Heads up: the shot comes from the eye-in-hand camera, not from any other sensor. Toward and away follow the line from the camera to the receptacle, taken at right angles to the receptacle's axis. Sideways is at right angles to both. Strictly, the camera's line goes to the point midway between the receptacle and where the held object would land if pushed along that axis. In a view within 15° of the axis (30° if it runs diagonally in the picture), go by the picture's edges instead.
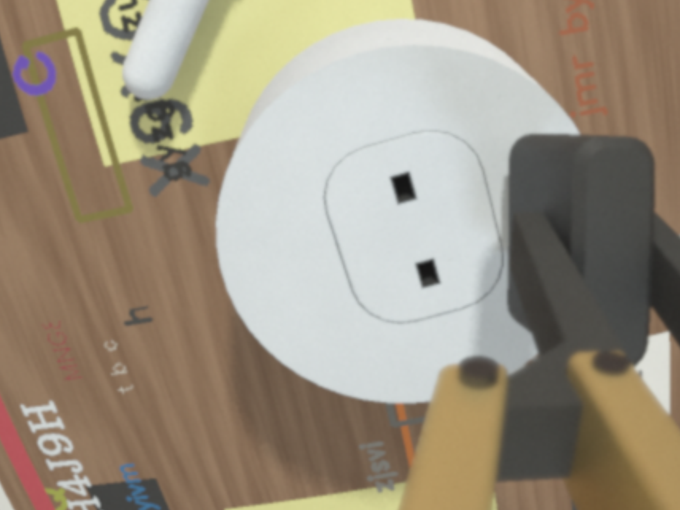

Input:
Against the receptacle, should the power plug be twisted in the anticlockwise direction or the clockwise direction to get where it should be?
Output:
anticlockwise

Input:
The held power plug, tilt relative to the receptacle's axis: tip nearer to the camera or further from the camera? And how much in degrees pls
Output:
13 degrees further

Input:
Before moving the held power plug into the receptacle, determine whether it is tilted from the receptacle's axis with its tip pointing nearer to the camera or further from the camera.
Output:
further

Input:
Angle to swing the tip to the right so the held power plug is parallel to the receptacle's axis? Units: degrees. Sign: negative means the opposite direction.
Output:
10

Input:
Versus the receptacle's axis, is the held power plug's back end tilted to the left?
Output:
no
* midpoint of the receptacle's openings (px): (416, 231)
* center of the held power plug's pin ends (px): (516, 220)
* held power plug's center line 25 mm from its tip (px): (554, 235)
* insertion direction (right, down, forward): [0.00, -0.34, 0.94]
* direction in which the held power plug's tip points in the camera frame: [-0.08, -0.07, 0.99]
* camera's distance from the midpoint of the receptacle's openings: 18.8 cm
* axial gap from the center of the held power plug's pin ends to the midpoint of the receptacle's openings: 7 mm
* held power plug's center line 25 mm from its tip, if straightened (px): (542, 269)
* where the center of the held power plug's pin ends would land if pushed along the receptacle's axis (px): (510, 208)
